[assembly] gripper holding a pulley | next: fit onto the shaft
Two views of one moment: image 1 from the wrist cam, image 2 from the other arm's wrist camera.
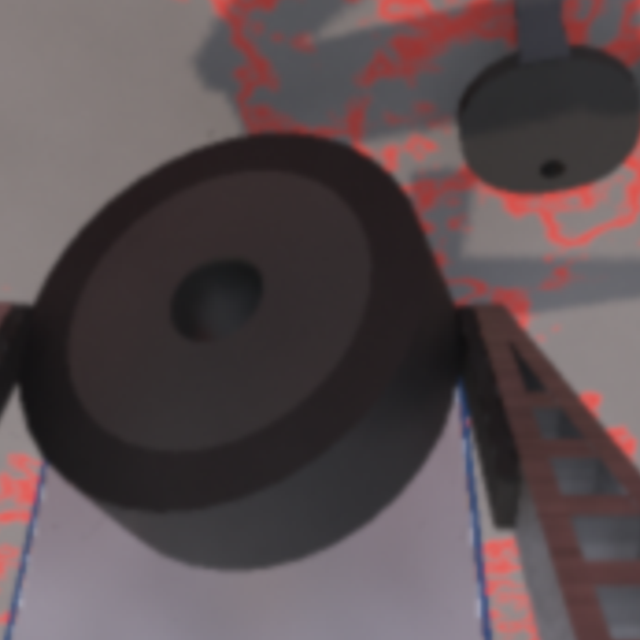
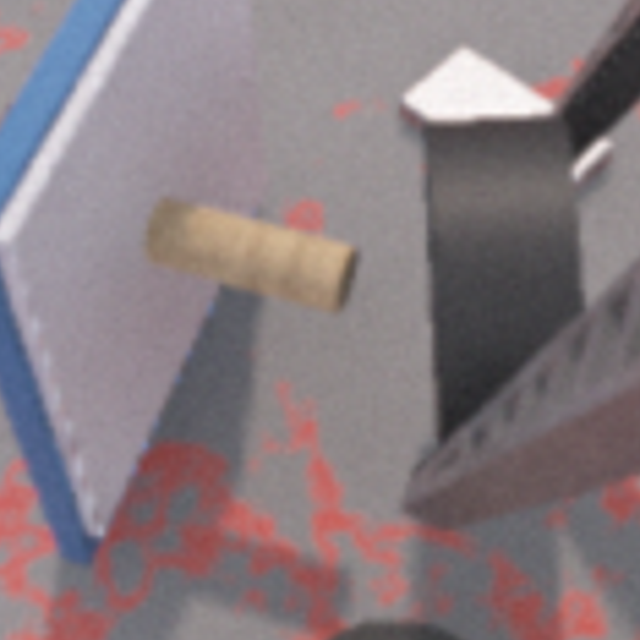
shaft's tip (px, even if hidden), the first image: [273, 431]
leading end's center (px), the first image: [272, 372]
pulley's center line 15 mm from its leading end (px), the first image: [225, 310]
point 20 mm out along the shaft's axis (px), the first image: [269, 345]
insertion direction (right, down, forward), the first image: [-0.05, 0.70, 0.71]
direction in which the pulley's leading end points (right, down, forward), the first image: [0.29, 0.63, 0.73]
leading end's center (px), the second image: [431, 310]
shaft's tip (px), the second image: [346, 280]
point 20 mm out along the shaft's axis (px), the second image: [493, 320]
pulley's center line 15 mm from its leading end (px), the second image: [546, 305]
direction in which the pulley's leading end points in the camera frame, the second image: [-1.00, 0.05, 0.02]
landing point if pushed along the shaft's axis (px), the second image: [346, 288]
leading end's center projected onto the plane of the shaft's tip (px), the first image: [274, 420]
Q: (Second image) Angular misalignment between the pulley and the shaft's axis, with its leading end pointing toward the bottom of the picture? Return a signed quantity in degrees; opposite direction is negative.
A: 17.7
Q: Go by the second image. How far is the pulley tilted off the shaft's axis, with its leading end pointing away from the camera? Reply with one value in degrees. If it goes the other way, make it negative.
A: -8.6
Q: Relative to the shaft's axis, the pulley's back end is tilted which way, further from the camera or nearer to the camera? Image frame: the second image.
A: further
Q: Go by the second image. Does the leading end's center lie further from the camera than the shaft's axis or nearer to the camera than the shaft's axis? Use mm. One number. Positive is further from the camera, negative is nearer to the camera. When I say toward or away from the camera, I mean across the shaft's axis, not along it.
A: 1.3
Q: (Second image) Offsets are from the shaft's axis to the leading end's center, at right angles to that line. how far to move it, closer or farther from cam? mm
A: closer, 1.3 mm
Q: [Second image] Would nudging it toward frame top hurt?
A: No
